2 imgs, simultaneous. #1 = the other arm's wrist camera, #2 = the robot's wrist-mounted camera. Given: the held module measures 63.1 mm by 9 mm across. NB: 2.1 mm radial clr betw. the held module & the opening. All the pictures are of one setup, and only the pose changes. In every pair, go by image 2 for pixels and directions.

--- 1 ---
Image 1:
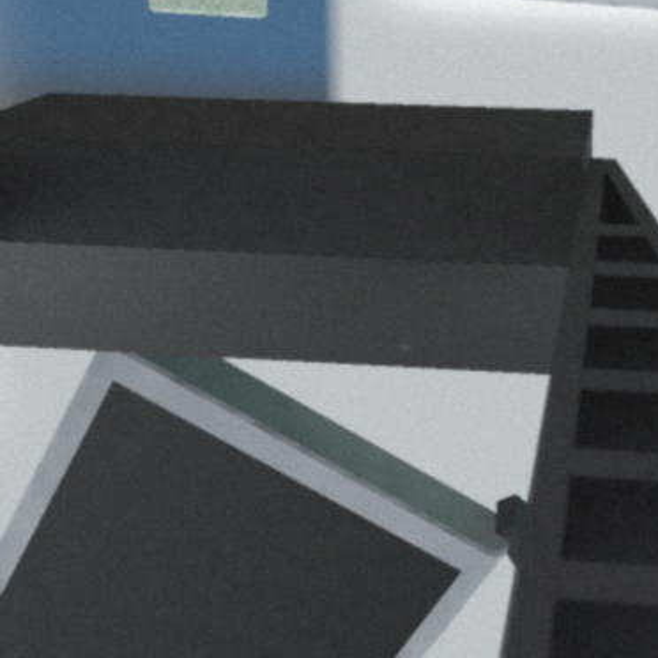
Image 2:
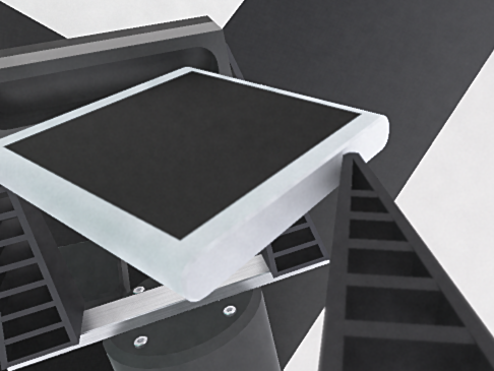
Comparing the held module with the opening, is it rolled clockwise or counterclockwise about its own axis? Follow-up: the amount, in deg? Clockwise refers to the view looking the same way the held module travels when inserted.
0.7° clockwise
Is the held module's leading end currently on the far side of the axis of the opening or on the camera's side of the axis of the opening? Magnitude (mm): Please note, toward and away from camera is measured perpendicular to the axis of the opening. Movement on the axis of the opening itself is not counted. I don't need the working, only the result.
2.9 mm to the far side
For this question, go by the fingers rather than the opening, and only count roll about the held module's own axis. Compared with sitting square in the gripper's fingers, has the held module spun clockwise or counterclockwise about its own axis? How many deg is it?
5.9° counterclockwise
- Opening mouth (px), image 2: [105, 86]

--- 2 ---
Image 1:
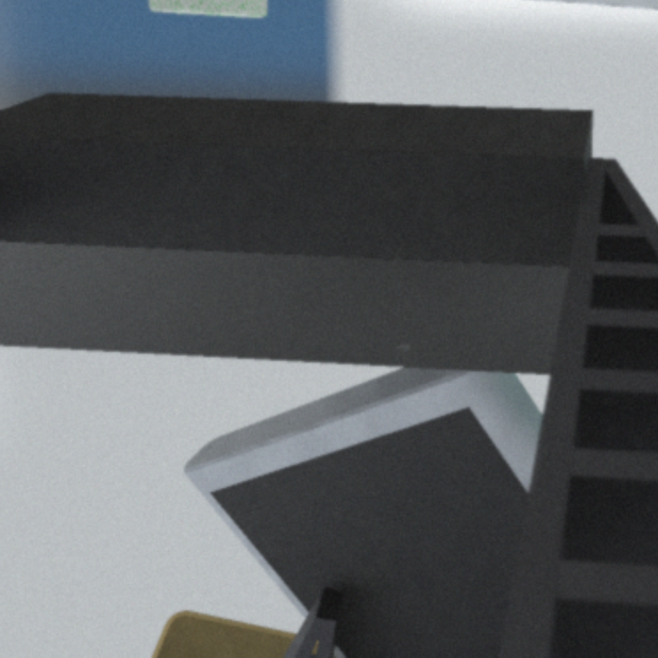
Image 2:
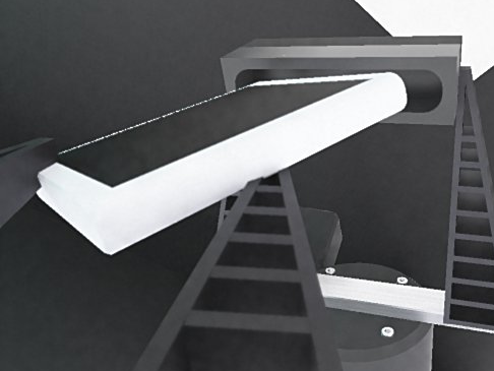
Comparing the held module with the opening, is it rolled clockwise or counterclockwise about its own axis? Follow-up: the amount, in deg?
12.2° counterclockwise
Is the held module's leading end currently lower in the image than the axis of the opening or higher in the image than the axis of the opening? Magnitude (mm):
5.1 mm higher
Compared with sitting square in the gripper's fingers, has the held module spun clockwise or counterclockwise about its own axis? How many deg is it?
21.3° counterclockwise
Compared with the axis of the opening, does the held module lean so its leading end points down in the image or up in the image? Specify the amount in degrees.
4.5° up
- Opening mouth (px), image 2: [332, 90]

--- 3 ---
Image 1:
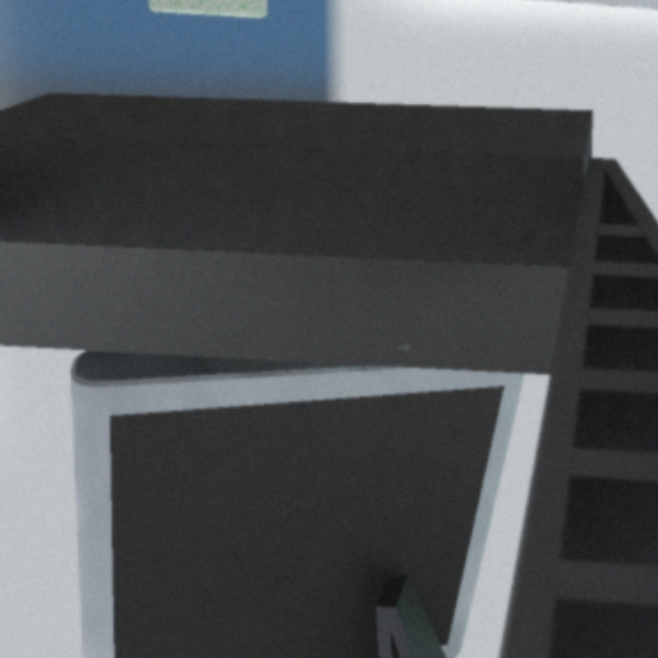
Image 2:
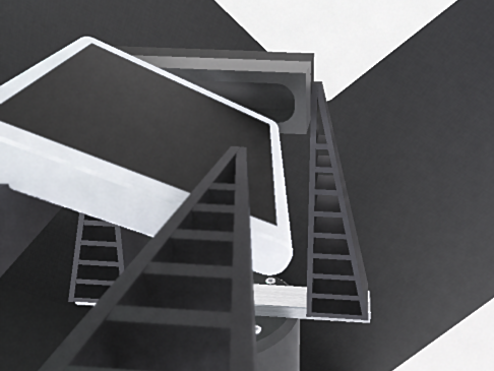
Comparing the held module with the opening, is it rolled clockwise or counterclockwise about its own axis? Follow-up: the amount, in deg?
27.8° clockwise
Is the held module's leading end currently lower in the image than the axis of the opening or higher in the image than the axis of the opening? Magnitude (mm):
4.3 mm higher
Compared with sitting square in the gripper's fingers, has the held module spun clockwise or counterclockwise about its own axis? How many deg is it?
27.8° clockwise
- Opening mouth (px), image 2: [192, 100]
